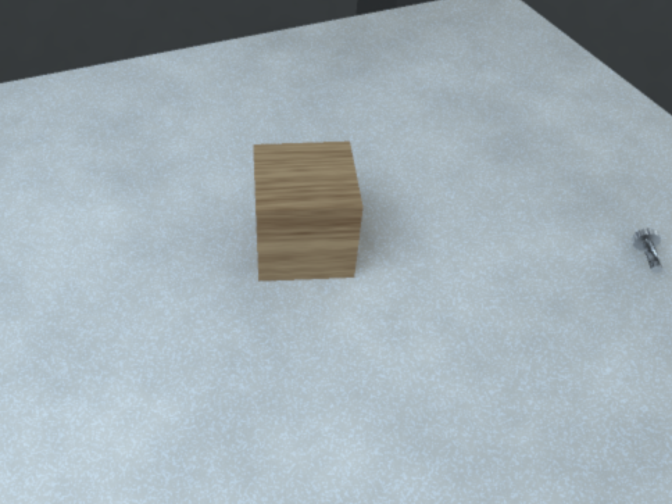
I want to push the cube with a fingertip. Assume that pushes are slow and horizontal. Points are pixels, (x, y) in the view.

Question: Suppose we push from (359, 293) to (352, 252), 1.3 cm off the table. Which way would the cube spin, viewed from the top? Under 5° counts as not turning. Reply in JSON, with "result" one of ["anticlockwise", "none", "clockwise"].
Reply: {"result": "anticlockwise"}
